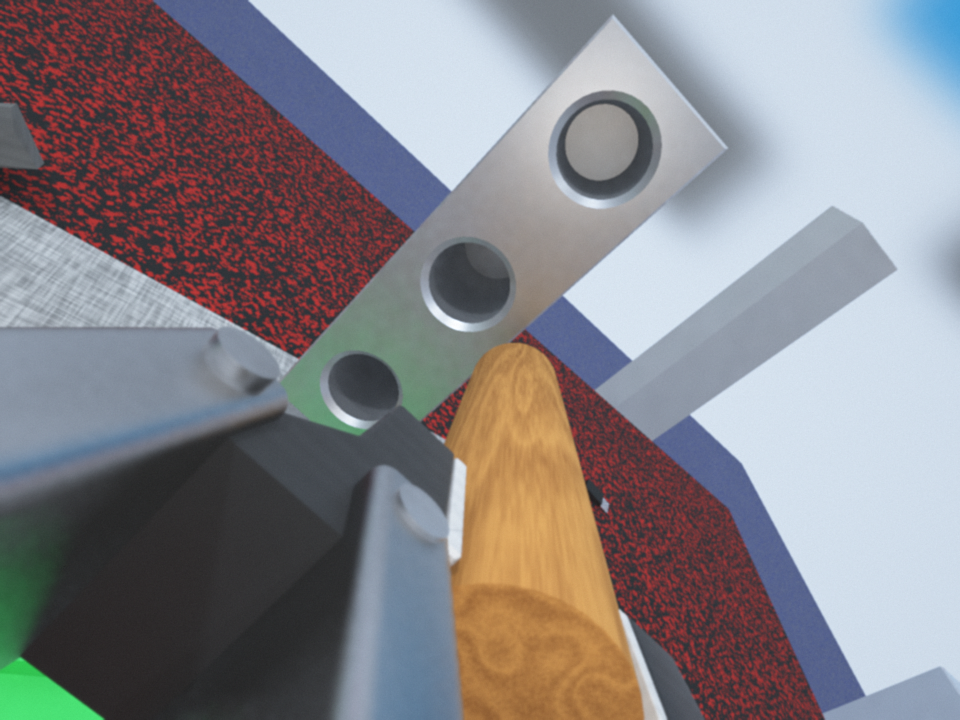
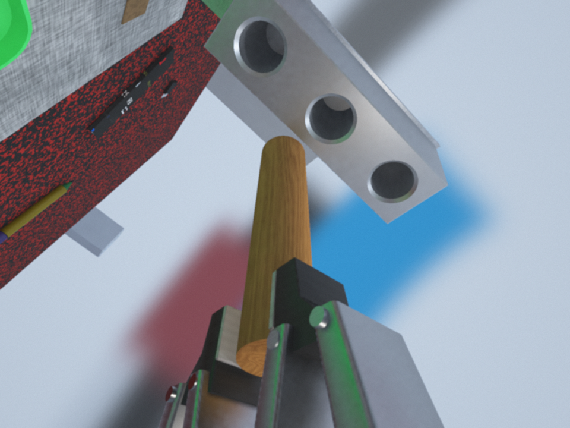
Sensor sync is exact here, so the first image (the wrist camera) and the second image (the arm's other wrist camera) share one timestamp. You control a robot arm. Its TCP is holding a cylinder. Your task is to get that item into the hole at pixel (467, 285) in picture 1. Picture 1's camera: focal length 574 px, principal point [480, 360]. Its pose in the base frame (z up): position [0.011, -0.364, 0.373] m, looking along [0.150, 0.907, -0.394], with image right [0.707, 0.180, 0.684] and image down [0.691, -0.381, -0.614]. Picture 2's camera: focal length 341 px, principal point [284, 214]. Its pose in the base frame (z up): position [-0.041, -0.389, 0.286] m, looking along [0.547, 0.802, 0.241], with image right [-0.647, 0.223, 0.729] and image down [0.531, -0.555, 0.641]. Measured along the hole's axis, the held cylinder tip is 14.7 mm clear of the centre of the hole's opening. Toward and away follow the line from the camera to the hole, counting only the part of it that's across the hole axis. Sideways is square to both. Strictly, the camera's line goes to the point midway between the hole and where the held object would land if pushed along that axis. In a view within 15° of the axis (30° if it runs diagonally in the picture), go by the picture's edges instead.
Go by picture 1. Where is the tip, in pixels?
[513, 385]

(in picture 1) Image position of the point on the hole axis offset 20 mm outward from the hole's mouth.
[452, 305]

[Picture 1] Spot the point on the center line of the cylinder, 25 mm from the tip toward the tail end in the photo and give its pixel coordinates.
[512, 409]

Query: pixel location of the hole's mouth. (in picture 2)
[330, 120]

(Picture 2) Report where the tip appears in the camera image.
[283, 155]

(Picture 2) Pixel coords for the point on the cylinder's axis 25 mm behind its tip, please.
[282, 180]

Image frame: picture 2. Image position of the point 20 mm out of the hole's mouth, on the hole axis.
[326, 133]

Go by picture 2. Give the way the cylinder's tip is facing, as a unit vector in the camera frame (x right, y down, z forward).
[0.01, -0.64, 0.76]

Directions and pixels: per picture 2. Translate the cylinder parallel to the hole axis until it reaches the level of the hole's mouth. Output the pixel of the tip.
[288, 145]

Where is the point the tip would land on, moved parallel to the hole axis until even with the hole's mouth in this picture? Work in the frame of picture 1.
[519, 365]

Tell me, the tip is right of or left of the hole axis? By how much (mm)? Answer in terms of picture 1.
Right, 24.6 mm

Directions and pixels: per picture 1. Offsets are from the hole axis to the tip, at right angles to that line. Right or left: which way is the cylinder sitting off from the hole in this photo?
right

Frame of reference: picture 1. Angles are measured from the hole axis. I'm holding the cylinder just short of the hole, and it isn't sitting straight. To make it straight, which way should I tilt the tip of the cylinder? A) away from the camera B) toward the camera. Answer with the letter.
B

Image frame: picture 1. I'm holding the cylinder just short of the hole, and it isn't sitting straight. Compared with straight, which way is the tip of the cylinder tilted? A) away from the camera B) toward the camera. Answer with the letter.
A

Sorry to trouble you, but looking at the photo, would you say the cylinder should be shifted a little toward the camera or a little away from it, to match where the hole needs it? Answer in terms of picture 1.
toward

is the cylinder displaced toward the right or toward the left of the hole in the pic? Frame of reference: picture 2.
toward the left

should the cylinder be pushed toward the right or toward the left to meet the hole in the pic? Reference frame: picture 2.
toward the right
